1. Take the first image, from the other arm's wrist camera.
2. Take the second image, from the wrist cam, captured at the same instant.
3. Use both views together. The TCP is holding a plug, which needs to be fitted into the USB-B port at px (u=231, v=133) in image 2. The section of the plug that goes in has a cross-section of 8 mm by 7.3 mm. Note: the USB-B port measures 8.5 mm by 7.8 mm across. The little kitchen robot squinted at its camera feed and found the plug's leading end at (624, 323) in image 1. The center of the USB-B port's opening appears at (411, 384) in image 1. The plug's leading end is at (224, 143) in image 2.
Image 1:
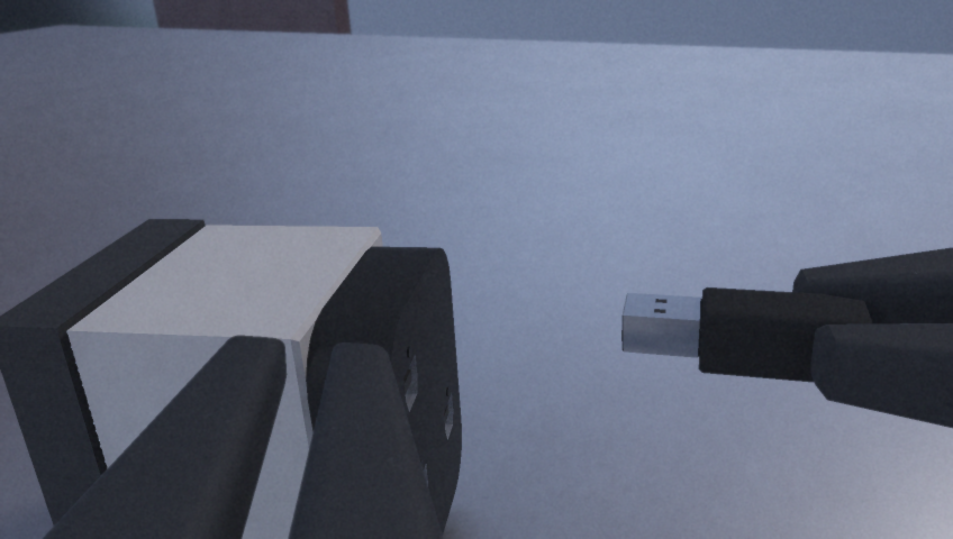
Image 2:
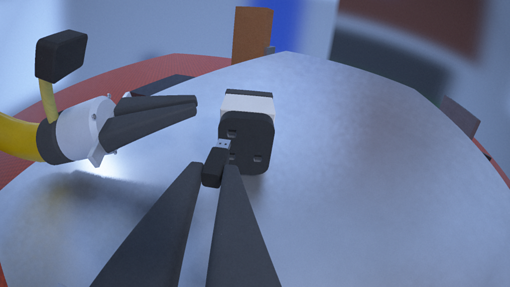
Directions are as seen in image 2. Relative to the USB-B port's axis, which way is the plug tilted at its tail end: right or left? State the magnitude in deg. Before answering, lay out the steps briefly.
Leading end at (224, 143)
30 mm back along its center line: (213, 173)
If it were straight, that would be at (218, 174)
The difference has a component of 5.2 px left
At about 1.84 px/mm, that's 5.2 / 1.84 = 2.8 mm
Its tail end leans asin(2.8 / 30) = 5° that way, so its leading end points right
Final answer: left, 5 degrees

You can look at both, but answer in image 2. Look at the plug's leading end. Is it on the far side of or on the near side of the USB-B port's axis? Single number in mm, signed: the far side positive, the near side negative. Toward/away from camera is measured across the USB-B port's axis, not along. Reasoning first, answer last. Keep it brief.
Image 2: leading end at (224, 143), USB-B port at (231, 133)
Image 1: leading end at (624, 323), USB-B port at (411, 384)
Let g be the gap along the axis, d the offset away from image 2's camera, and s the offset to the right in image 2
s ≈ -3.5 mm
In image 2 it looks 7.3 mm out along the axis: 0.52 g + 0.85 d + 0.02 s = 7.3
In image 1 it looks 33.8 mm out along the axis: 0.97 g + 0.11 d + 0.23 s = 33.8
Solving: g = 37.3 mm, d = -14.1 mm
Final answer: -14.1

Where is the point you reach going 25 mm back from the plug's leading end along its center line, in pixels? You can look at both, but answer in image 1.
(788, 335)

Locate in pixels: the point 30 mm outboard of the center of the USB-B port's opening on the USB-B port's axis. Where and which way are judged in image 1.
(579, 392)

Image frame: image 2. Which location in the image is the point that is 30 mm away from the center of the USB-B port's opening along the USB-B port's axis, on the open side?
(227, 154)

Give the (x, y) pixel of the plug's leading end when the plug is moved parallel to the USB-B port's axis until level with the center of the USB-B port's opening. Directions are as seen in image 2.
(230, 118)

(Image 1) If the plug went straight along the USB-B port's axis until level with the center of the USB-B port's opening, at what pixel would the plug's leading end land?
(402, 316)

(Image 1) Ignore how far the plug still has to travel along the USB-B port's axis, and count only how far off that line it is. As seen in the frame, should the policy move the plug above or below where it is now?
Below
